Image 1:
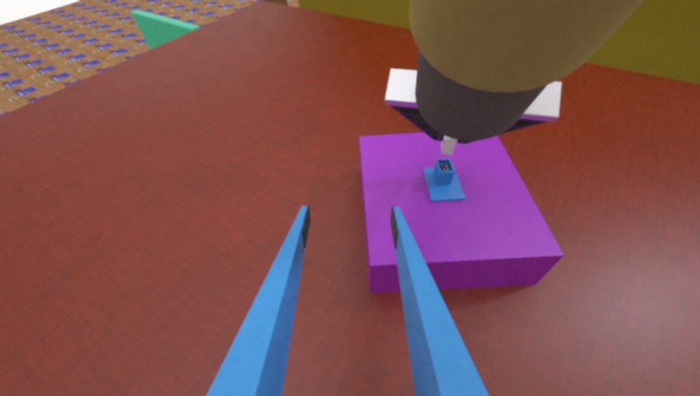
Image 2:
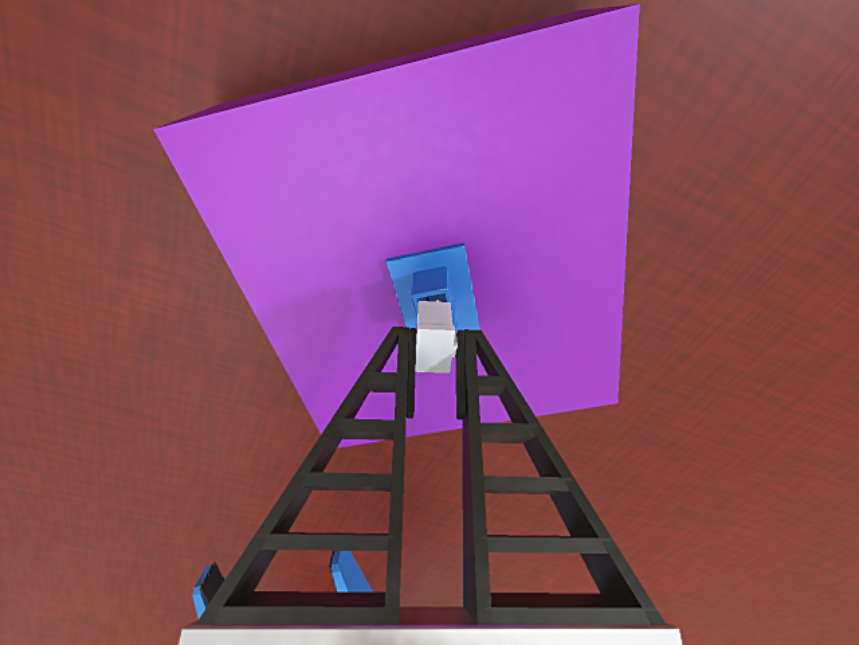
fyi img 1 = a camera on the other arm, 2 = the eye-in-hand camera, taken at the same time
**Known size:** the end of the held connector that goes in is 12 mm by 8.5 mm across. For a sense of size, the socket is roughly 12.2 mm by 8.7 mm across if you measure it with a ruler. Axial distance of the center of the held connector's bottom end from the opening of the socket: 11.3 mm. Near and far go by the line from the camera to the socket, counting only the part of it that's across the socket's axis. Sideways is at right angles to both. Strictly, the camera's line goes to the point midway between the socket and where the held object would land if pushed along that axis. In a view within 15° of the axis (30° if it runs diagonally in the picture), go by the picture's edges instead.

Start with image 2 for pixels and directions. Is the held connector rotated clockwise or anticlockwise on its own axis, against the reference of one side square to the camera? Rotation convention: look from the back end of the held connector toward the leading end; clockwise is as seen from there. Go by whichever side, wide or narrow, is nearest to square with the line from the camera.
clockwise
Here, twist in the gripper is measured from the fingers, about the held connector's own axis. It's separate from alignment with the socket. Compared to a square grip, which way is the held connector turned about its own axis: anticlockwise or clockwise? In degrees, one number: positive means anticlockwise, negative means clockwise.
0.0
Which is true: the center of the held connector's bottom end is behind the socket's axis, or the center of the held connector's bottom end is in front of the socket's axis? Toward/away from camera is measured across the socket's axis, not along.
in front
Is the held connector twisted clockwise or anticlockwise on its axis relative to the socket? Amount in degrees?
clockwise, 16.1°
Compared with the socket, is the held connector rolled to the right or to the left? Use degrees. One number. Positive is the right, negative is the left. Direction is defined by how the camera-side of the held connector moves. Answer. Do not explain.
+16.1
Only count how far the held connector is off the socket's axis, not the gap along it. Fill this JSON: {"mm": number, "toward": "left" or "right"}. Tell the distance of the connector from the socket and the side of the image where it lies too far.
{"mm": 0.7, "toward": "left"}
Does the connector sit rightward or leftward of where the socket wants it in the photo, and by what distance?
Leftward, 0.7 mm
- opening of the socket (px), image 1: [445, 165]
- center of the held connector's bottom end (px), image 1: [446, 149]
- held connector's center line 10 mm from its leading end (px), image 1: [449, 138]
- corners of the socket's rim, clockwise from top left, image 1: [437, 160], [449, 159], [453, 170], [441, 171]
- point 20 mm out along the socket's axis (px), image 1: [450, 144]
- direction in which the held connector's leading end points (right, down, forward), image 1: [0.05, 0.65, 0.76]
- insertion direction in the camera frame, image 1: [0.05, 0.65, 0.76]
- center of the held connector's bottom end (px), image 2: [432, 319]
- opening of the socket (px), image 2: [434, 312]
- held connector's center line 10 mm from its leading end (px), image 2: [433, 341]
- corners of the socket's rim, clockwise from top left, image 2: [416, 298], [445, 293], [452, 326], [425, 331]
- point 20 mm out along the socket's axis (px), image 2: [436, 354]
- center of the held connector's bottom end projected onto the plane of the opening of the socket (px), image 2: [431, 297]
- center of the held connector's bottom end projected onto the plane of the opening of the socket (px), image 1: [444, 160]
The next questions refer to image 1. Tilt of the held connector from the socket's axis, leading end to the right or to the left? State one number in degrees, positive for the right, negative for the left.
0.0
